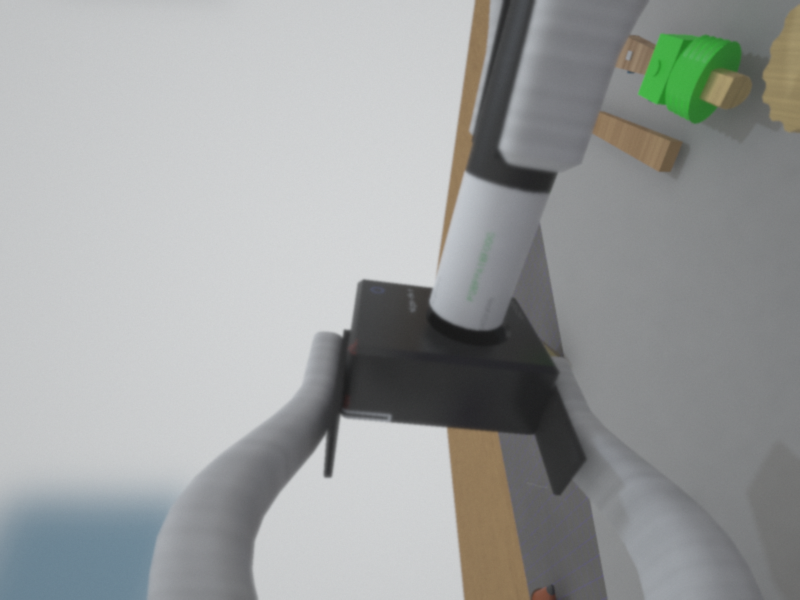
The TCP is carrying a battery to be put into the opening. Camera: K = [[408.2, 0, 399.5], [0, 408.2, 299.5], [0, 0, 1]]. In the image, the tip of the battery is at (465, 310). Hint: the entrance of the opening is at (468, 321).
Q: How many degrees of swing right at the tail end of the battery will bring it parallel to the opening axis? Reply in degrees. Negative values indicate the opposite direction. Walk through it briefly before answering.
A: Tip at (465, 310)
30 mm back along its center line: (504, 190)
If it were straight, that would be at (496, 189)
The difference has a component of 7.5 px right
At about 4.76 px/mm, that's 7.5 / 4.76 = 1.6 mm
Its tail end leans asin(1.6 / 30) = 3° that way, so its tip points left
Final answer: -3
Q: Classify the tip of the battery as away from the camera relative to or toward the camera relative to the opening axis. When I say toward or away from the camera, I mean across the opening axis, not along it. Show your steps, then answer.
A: Tip at (465, 310), opening at (468, 321)
Gap along the axis ≈ 3.6 mm
Pushed straight in, it lands at (462, 323)
Its miss has a component of 2.7 px toward the camera
Scale that way ≈ 1.89 px/mm
Offset = 2.7 / 1.89 = 1.4 mm
Final answer: toward
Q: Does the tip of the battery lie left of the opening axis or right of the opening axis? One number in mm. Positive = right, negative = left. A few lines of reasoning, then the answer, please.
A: Tip at (465, 310), opening at (468, 321)
Gap along the axis ≈ 3.6 mm
Pushed straight in, it lands at (462, 323)
Its miss has a component of 5.0 px left
Scale that way ≈ 4.02 px/mm
Offset = 5.0 / 4.02 = 1.2 mm
Final answer: -1.2
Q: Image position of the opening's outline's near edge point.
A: (463, 341)
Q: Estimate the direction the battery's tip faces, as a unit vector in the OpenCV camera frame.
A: [-0.20, 0.87, 0.46]
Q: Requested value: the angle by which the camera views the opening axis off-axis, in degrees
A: 62
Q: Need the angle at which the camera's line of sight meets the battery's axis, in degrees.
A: 64
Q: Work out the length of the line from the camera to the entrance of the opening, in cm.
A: 10.5 cm
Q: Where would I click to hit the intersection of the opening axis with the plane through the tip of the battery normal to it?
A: (471, 309)
